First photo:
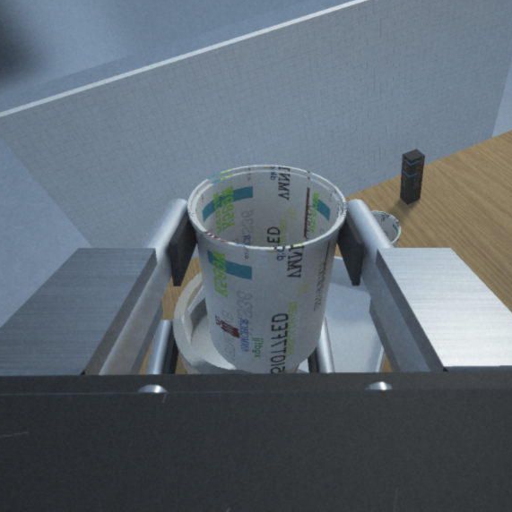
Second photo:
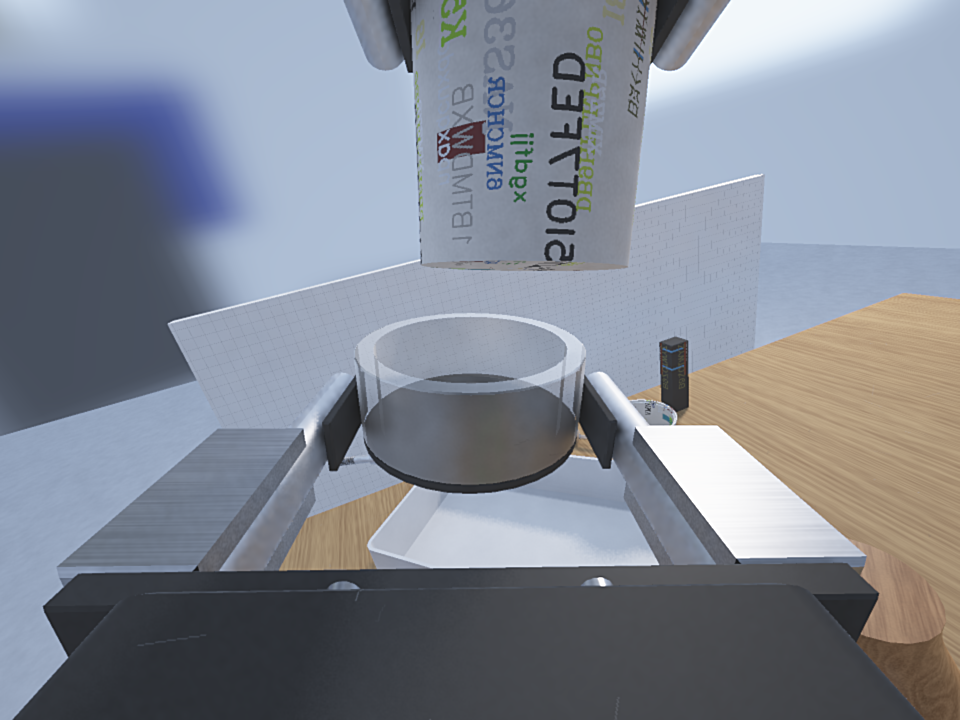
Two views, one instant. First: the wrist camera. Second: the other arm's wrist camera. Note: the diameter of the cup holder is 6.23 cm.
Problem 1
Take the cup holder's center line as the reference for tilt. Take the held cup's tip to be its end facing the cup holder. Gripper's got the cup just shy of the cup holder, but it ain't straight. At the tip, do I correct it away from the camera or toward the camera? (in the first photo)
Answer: Away
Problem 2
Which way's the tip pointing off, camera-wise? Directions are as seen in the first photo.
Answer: Toward the camera.
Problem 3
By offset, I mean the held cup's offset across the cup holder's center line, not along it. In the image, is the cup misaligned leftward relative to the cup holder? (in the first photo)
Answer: No
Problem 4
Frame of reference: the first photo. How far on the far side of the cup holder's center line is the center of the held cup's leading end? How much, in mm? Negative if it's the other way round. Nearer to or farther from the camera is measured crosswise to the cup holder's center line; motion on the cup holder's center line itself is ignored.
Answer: -22
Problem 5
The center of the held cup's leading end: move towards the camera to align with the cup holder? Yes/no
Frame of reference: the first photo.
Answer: No
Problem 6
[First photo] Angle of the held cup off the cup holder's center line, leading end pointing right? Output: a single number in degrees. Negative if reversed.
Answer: -1
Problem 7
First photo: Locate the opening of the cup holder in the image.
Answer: [241, 311]
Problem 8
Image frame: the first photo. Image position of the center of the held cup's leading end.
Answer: [265, 321]
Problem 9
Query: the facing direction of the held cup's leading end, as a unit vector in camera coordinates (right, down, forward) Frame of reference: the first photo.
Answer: [-0.03, 0.87, 0.50]
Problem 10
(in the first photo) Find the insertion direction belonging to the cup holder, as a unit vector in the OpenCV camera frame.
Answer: [-0.03, 0.75, 0.66]
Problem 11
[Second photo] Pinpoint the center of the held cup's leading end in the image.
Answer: [521, 267]
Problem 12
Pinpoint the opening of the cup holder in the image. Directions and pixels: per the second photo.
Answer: [470, 342]
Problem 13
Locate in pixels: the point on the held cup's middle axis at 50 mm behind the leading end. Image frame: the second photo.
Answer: [529, 43]
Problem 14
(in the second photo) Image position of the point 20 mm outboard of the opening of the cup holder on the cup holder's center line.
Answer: [470, 281]
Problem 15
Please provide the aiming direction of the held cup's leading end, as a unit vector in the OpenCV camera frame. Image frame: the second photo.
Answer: [-0.01, 0.98, 0.18]
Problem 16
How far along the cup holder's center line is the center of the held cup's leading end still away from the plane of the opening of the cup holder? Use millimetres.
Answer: 28 mm
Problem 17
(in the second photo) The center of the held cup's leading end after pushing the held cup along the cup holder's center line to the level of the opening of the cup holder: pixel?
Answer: [517, 368]
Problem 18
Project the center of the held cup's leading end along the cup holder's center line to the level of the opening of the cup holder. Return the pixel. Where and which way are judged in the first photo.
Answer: [265, 348]
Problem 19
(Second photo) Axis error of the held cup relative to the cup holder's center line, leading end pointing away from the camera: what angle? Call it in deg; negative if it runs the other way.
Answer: -11
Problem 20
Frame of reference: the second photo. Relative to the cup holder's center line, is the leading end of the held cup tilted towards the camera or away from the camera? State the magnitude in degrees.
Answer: Towards, 11°
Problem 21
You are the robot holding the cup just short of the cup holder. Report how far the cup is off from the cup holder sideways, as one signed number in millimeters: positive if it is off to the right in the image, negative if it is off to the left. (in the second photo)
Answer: +14 mm
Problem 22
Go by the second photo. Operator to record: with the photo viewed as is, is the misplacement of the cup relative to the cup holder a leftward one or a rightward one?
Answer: Rightward
